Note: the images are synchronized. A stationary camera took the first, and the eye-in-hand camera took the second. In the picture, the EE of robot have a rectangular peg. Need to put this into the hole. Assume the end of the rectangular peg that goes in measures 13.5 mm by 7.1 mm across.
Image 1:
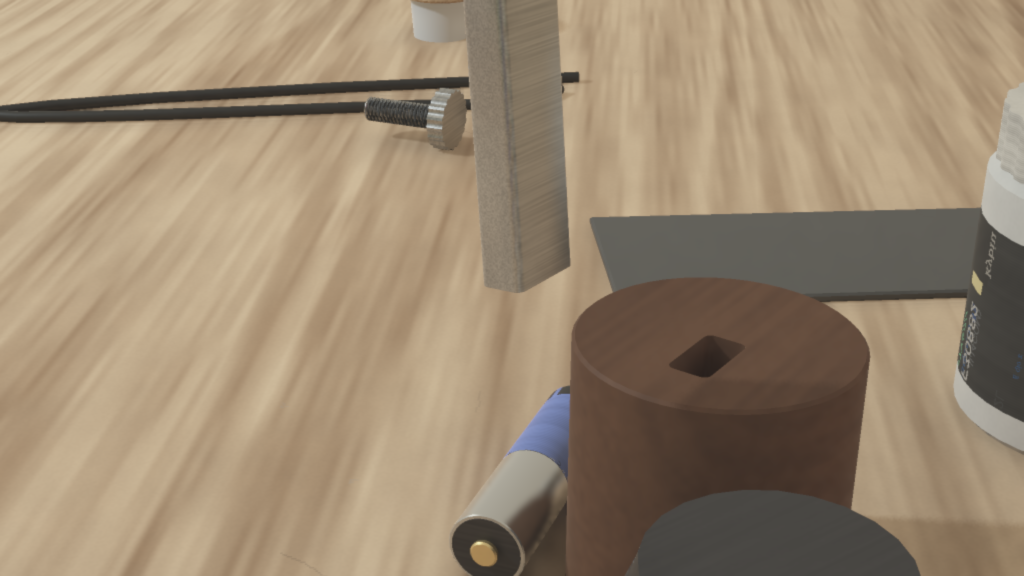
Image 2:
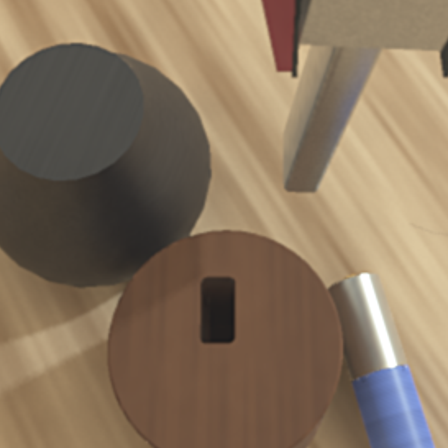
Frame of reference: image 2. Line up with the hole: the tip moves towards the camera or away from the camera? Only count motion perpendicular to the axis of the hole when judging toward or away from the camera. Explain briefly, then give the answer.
Image 2: tip at (300,160), hole at (217,309)
Image 1: tip at (527,274), hole at (707,355)
Let g be the gap along the axis, d the offset away from image 2's camera, and s the offset to the right in image 2
s ≈ 17.1 mm
In image 2 it looks 25.3 mm out along the axis: 0.23 g + 0.96 d - 0.18 s = 25.3
In image 1 it looks 9.8 mm out along the axis: 0.89 g - 0.41 d + 0.21 s = 9.8
Solving: g = 18.5 mm, d = 25.1 mm
=> Towards
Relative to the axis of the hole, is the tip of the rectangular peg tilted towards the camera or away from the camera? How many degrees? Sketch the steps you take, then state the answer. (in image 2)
Tip at (300,160)
50 mm back along its center line: (344,46)
If it were straight, that would be at (312,40)
The difference has a component of 5.4 px towards the camera
At about 5.75 px/mm, that's 5.4 / 5.75 = 0.9 mm
Its tail end leans asin(0.9 / 50) = 1° that way, so its tip points away from the camera
=> 1° away
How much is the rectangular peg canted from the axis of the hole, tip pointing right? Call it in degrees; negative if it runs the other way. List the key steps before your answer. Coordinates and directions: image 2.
Tip at (300,160)
50 mm back along its center line: (344,46)
If it were straight, that would be at (312,40)
The difference has a component of 31.0 px right
At about 6.53 px/mm, that's 31.0 / 6.53 = 4.7 mm
Its tail end leans asin(4.7 / 50) = 5° that way, so its tip points left
=> -5
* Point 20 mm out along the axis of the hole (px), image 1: (715,239)
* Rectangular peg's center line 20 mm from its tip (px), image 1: (519,141)
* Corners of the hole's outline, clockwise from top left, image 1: (665,366), (708,333), (748,346), (707,379)
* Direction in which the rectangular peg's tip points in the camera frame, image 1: [0.06, 0.93, 0.36]
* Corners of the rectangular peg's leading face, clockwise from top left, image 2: (282,128), (317,129), (319,193), (283,192)
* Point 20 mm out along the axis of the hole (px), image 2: (213,285)
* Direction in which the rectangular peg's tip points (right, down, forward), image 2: [-0.10, 0.43, 0.90]
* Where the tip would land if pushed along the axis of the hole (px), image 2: (297,192)
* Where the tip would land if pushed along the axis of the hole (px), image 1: (526,387)
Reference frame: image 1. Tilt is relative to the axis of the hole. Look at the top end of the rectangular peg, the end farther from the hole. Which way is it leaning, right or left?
Left
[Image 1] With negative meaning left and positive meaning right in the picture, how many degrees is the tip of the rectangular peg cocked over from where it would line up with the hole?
4°
